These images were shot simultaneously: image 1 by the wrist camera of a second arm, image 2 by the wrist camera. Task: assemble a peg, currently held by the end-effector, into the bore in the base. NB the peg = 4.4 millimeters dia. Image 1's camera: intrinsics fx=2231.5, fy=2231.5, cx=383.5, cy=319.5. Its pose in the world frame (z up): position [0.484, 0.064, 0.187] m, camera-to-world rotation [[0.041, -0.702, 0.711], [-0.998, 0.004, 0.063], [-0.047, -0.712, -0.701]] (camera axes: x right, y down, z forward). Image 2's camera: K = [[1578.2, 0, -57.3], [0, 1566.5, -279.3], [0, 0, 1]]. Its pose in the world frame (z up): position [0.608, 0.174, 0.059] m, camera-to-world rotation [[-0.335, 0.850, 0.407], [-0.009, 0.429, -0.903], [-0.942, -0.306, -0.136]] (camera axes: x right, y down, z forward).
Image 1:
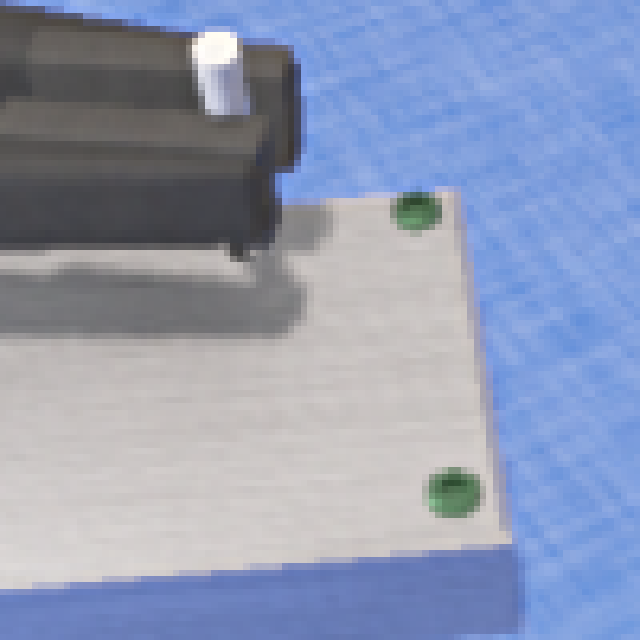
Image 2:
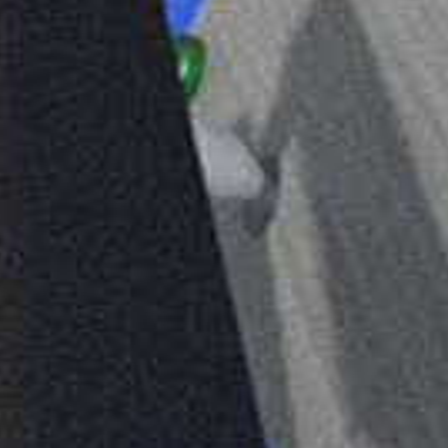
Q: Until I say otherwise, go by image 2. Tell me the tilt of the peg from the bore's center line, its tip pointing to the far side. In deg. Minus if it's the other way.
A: 9
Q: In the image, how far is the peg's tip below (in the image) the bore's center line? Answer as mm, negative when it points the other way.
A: -0.6
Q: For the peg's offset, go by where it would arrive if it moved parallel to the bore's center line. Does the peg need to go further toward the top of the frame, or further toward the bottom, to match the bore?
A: Further toward the bottom
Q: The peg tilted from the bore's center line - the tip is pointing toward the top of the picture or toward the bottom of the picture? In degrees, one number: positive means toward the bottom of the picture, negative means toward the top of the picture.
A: 10
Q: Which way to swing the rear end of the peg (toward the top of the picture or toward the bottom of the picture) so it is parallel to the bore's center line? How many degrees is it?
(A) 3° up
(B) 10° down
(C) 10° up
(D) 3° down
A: B
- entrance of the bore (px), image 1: [249, 247]
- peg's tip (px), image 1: [257, 245]
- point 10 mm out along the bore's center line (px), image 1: [241, 181]
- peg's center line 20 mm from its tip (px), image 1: [235, 140]
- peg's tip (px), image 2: [253, 183]
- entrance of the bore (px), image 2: [261, 196]
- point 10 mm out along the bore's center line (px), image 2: [118, 154]
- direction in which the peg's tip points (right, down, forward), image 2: [0.84, 0.49, 0.24]
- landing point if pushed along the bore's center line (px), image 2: [259, 184]
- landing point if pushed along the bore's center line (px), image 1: [258, 248]
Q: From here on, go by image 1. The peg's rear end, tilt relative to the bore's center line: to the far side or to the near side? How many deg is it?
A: 13° to the near side
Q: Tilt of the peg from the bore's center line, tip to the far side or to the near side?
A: far side
